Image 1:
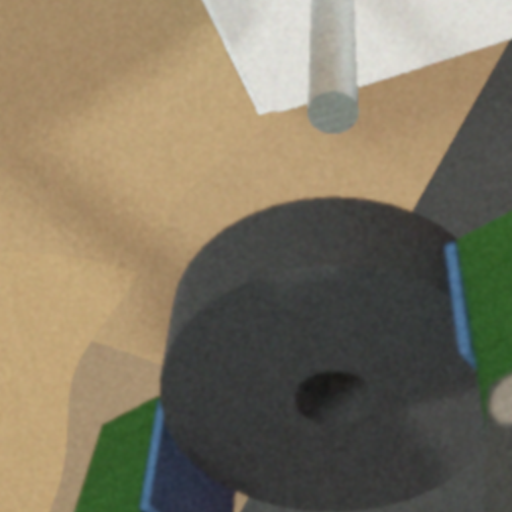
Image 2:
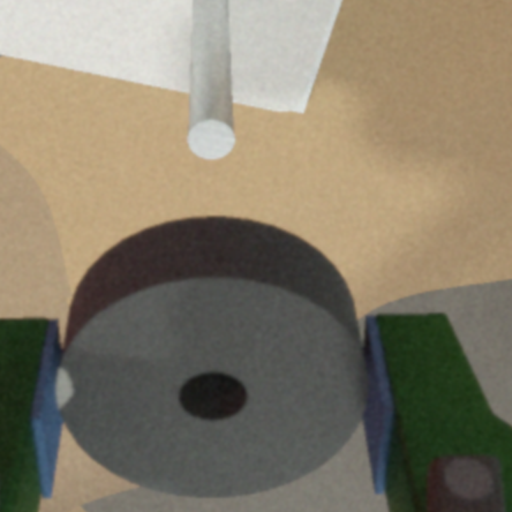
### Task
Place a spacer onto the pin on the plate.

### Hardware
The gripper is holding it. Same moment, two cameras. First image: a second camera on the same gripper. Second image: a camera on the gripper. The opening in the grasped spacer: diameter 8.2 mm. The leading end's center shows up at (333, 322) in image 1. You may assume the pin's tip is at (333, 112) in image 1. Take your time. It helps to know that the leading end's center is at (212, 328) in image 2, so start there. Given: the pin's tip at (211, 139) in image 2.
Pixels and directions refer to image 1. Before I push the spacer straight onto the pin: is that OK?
Yes. It's lined up and straight, so push it straight on.
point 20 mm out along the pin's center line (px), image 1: (333, 197)
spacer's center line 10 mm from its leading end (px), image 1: (334, 390)
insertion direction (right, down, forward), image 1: [-0.02, -0.51, 0.86]
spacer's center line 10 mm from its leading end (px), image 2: (213, 389)
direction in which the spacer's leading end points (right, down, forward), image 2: [-0.02, -0.51, 0.86]
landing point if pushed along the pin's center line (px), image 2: (211, 139)
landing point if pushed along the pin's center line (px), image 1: (332, 112)
